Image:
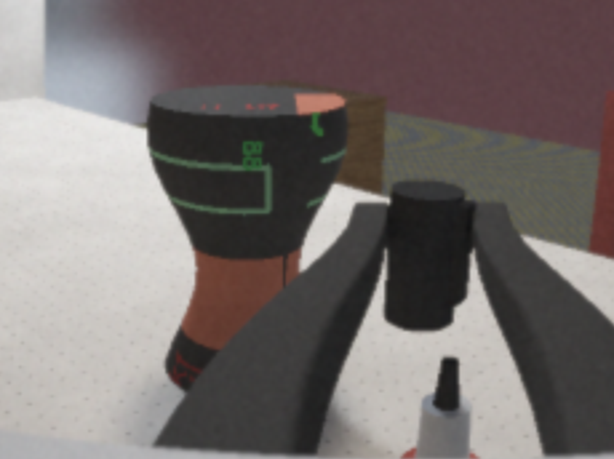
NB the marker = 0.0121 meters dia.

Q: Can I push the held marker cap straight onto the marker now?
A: No. Shift the held marker cap 7 mm right and 8 mm toward the camera. Then slide it straight on.

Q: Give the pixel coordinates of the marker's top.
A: (450, 360)

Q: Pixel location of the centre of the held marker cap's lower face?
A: (418, 317)

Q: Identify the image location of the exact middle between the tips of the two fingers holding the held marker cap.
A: (429, 214)

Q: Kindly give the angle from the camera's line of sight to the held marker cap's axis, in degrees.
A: 65

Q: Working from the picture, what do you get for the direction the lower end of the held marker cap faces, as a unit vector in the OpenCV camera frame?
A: [-0.07, 0.97, 0.23]

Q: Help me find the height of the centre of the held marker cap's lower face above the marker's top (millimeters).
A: 5

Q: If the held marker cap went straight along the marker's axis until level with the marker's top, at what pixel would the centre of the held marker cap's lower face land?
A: (417, 340)
